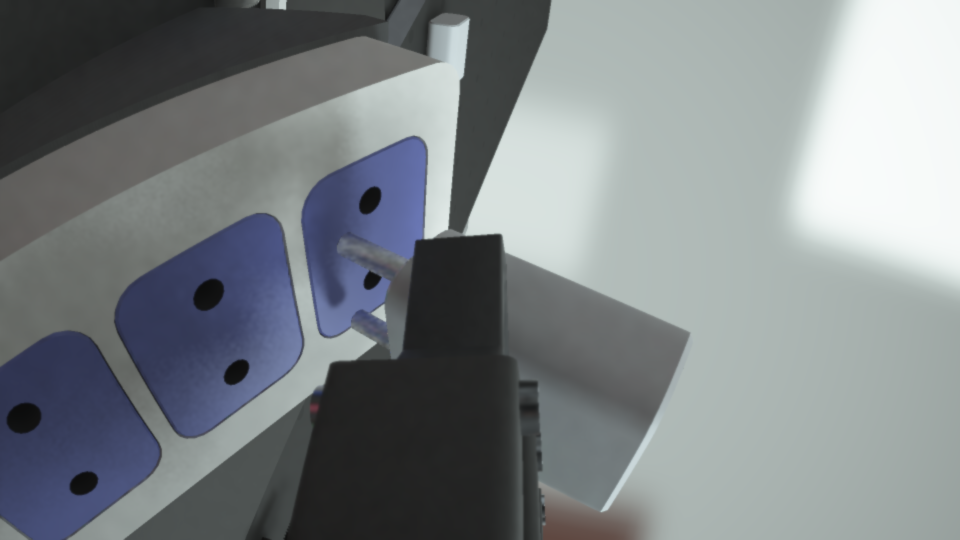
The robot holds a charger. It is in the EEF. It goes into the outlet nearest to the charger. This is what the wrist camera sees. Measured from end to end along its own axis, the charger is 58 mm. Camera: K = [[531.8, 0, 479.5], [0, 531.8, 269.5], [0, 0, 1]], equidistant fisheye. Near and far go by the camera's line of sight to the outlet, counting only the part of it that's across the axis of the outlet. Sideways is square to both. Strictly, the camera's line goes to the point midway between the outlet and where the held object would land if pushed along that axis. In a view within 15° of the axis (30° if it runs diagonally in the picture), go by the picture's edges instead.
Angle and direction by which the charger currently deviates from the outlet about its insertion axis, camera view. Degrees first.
2° counterclockwise
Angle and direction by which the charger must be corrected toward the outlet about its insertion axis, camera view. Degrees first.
2° clockwise
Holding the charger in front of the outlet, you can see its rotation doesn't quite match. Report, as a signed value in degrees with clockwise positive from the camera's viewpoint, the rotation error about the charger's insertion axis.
-2 degrees
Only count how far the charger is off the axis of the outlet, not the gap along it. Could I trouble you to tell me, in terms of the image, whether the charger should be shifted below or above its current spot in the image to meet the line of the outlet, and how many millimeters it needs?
Above, 8.7 mm
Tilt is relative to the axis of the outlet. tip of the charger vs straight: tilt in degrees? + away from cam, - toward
-2°
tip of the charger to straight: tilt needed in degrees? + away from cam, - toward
+2°
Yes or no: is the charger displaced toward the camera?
Yes
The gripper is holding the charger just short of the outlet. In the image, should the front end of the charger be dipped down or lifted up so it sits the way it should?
up
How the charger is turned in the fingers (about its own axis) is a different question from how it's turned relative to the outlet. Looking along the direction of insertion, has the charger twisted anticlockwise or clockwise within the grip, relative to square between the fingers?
clockwise
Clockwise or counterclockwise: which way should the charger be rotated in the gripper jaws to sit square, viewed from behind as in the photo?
Counterclockwise
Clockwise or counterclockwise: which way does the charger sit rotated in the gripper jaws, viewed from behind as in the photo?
Clockwise
